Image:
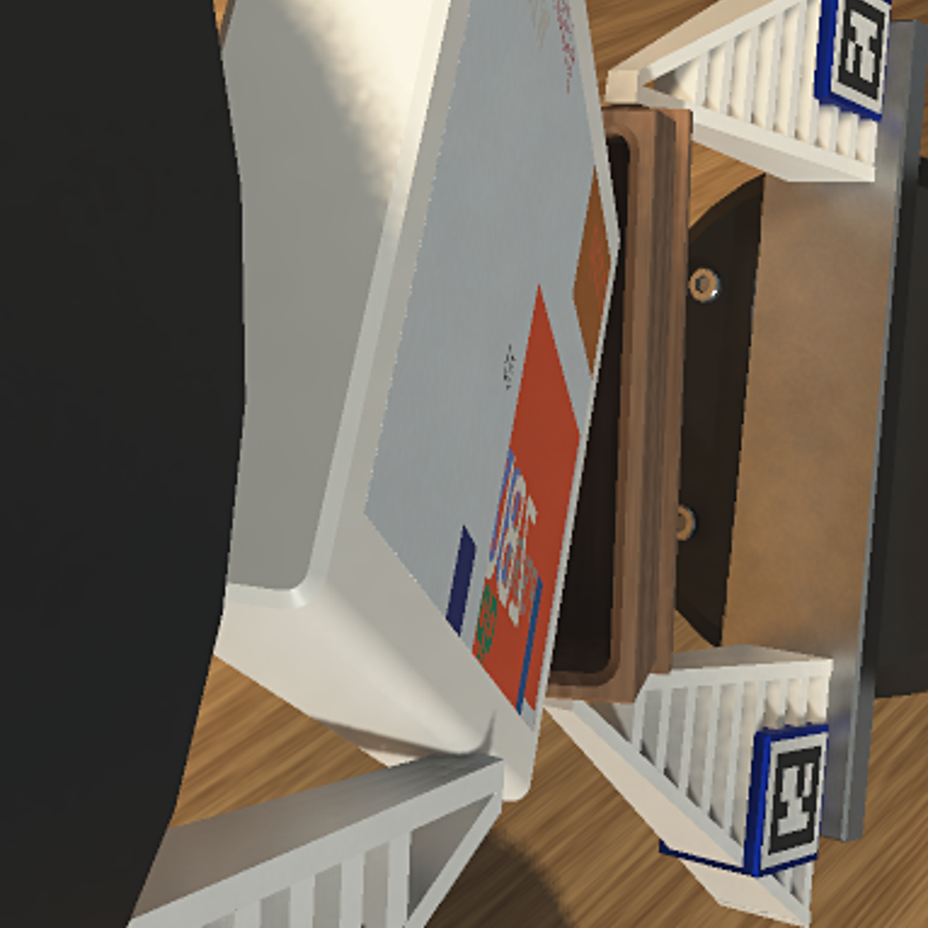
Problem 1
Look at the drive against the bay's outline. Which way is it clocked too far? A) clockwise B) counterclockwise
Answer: A
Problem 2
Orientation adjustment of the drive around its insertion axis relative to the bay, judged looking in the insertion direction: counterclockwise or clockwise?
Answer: counterclockwise
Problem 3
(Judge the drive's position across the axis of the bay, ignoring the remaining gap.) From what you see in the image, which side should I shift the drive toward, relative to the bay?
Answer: The right
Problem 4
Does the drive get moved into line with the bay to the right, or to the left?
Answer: right
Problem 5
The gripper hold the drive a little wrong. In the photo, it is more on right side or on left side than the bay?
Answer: Left side
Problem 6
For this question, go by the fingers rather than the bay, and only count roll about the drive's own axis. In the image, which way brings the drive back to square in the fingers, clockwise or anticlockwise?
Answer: anticlockwise
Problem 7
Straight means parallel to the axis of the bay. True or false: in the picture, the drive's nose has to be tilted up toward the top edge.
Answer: True
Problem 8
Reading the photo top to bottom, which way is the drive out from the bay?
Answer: Toward the bottom
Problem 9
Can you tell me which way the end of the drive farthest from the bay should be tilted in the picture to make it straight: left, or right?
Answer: Left
